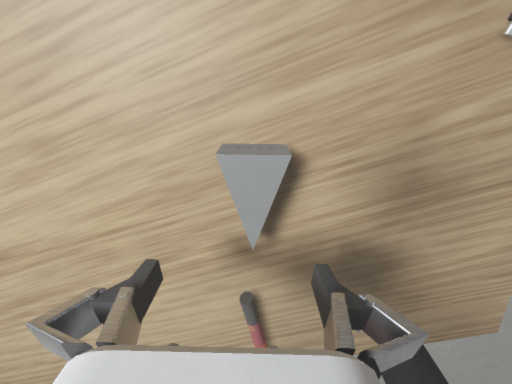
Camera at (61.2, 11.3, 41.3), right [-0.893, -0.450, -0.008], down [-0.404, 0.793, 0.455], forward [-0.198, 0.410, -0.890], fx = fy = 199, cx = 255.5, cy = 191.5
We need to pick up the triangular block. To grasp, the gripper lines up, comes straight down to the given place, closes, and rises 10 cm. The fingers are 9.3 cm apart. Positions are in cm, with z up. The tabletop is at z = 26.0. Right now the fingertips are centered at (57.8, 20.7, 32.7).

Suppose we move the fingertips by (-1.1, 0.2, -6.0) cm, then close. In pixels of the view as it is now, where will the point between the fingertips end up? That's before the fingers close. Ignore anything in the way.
(253, 223)

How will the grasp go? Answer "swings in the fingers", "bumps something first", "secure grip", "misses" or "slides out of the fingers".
secure grip

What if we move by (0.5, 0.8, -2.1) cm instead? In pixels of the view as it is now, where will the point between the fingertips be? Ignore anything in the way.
(228, 252)

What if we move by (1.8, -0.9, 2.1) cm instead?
(206, 282)

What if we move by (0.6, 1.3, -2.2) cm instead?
(224, 256)

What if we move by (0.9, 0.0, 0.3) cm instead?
(222, 271)

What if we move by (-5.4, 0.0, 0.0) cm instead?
(311, 298)

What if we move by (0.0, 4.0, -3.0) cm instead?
(220, 272)

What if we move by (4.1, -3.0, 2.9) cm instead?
(165, 249)
